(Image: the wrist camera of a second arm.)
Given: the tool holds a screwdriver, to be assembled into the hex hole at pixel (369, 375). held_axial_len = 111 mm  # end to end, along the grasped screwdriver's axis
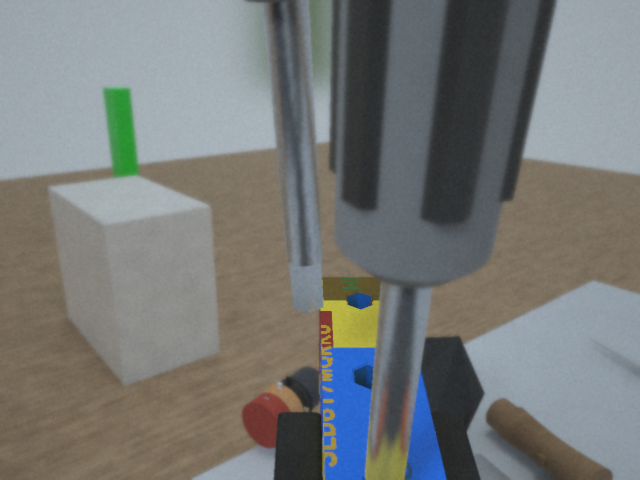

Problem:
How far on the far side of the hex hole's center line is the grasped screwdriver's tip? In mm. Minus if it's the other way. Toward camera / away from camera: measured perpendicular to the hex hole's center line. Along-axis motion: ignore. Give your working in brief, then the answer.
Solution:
Tip at (308, 304), hex hole at (369, 375)
Gap along the axis ≈ 17.5 mm
Pushed straight in, it lands at (308, 376)
Its miss has a component of 4.4 px closer to the camera
Scale that way ≈ 3.81 px/mm
Offset = 4.4 / 3.81 = 1.2 mm
Final answer: -1.2
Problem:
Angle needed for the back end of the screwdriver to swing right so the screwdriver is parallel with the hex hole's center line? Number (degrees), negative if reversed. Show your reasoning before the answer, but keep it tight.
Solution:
Tip at (308, 304)
30 mm back along its center line: (296, 141)
If it were straight, that would be at (308, 140)
The difference has a component of 12.2 px left
At about 6.85 px/mm, that's 12.2 / 6.85 = 1.8 mm
Its back end leans asin(1.8 / 30) = 3° that way, so its tip points right
Final answer: 3
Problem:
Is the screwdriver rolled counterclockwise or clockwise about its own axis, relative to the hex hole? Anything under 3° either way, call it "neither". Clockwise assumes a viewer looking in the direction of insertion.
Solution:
neither
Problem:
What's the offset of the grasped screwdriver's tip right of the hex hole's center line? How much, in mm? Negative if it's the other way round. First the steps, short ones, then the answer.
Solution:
Tip at (308, 304), hex hole at (369, 375)
Gap along the axis ≈ 17.5 mm
Pushed straight in, it lands at (308, 376)
Its miss has a component of 60.2 px left
Scale that way ≈ 5.23 px/mm
Offset = 60.2 / 5.23 = 11.5 mm
Final answer: -11.5
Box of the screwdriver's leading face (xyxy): [293, 294, 323, 314]
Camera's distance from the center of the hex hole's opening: 10.8 cm
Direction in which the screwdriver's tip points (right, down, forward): [0.06, 0.85, 0.53]
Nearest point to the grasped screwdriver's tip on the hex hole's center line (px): (374, 303)
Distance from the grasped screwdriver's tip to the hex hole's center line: 11.6 mm
